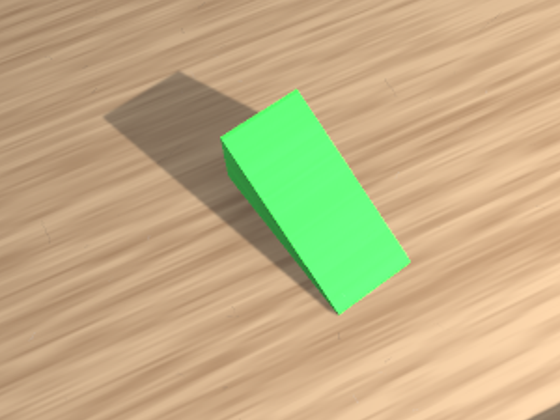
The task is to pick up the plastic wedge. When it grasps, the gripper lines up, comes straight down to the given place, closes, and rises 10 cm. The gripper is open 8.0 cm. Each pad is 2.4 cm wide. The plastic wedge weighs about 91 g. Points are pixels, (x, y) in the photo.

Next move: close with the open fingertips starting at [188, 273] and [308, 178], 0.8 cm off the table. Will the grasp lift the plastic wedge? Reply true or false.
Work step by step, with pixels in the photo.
Way in: a finger hits the plastic wedge at [305, 128].
Answer: false
